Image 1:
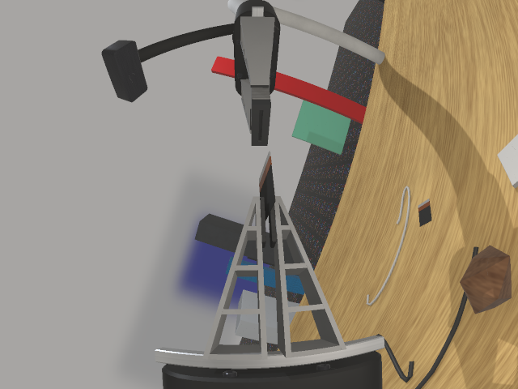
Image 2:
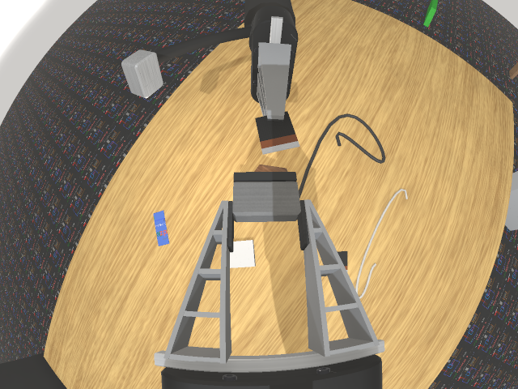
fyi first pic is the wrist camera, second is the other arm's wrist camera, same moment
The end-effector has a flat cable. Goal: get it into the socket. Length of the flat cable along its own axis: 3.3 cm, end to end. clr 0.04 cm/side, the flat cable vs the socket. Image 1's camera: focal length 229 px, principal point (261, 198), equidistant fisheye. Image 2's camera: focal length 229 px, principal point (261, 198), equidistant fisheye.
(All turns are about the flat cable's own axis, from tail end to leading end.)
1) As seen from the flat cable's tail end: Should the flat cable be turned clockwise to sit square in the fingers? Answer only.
No
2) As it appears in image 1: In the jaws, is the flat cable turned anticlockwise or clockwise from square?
Clockwise
